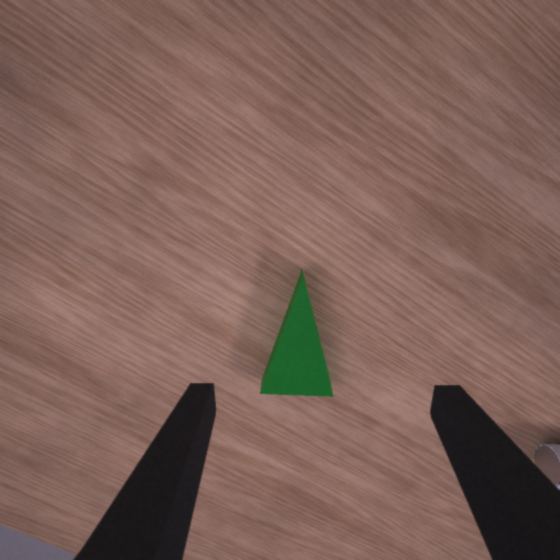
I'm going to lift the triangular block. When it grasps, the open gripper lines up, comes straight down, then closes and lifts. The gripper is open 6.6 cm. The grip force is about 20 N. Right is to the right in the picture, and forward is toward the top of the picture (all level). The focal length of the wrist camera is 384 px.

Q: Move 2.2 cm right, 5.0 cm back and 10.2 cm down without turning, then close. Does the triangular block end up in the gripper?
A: No

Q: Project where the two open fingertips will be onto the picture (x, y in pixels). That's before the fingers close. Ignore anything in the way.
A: (287, 353) and (398, 353)

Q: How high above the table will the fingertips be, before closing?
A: 0.4 cm

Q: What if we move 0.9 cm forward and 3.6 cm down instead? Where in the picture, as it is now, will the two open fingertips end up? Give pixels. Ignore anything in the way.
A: (230, 315) and (403, 316)

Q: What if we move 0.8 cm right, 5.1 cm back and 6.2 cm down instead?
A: (259, 398) and (390, 399)

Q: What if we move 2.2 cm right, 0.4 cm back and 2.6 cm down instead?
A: (288, 359) and (468, 361)

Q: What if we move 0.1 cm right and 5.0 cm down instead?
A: (238, 319) and (394, 320)

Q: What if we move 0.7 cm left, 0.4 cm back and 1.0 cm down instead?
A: (200, 385) and (397, 386)

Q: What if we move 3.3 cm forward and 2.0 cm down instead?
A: (219, 271) and (426, 272)

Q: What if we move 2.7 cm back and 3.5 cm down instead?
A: (234, 393) and (393, 395)
